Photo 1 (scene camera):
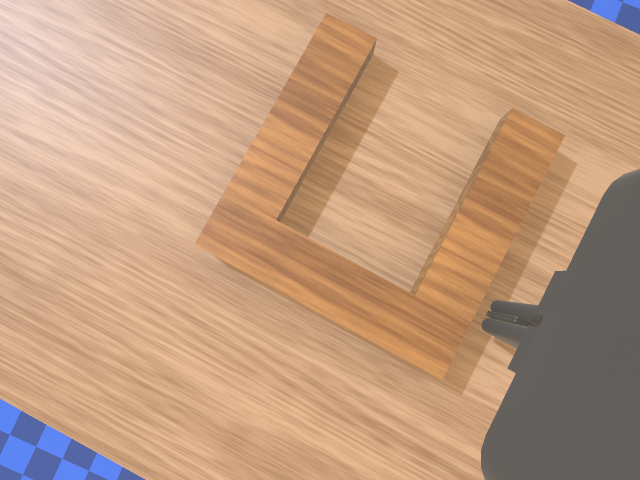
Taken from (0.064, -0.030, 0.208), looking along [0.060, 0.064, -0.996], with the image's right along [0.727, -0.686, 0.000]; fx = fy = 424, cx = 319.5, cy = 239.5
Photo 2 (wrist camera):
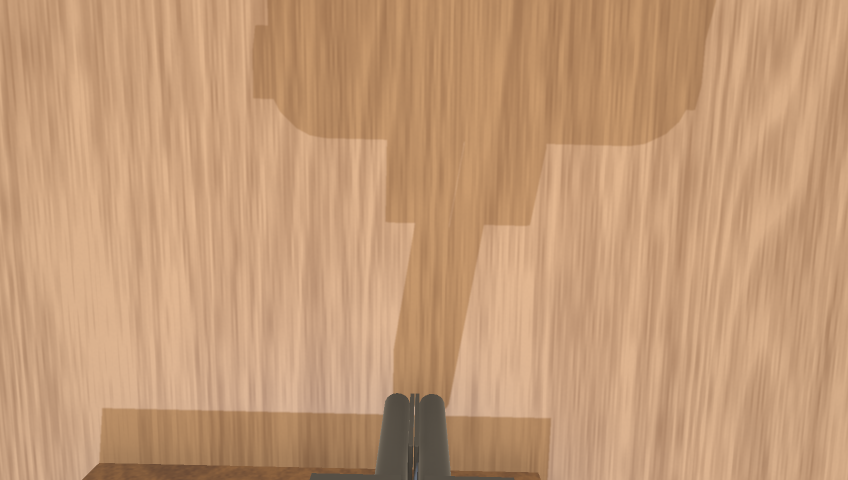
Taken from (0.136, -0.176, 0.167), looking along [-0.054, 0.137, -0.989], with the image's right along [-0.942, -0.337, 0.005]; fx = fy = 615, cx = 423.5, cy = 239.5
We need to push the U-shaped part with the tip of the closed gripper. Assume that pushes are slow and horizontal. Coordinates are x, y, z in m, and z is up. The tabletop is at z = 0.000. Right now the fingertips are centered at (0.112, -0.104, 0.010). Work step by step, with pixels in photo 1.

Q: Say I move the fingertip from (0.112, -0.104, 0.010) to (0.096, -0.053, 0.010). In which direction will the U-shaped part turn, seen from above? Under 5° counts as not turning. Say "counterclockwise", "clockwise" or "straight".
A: Center of mass: (369, 212)
Path: (507, 324) to (403, 268)
Looking along the push, its line passes 0.016 m left of the center of mass.
Pushing on the left turns it clockwise.
Answer: clockwise
